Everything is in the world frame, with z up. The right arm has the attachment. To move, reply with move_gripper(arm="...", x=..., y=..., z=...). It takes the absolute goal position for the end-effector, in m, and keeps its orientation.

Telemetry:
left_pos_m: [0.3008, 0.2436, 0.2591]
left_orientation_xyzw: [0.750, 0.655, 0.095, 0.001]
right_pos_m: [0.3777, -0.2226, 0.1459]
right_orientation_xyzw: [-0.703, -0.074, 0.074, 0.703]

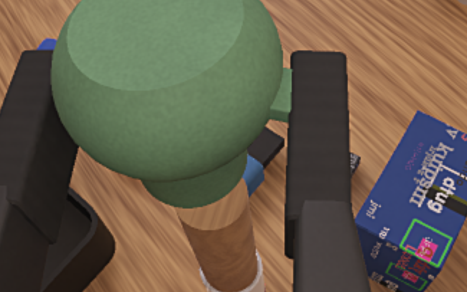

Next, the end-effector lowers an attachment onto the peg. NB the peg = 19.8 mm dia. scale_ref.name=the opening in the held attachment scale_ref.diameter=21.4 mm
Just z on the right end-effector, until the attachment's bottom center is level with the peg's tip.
move_gripper(arm="right", x=0.3777, y=-0.2226, z=0.1178)
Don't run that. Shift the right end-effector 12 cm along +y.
move_gripper(arm="right", x=0.3777, y=-0.1026, z=0.1459)
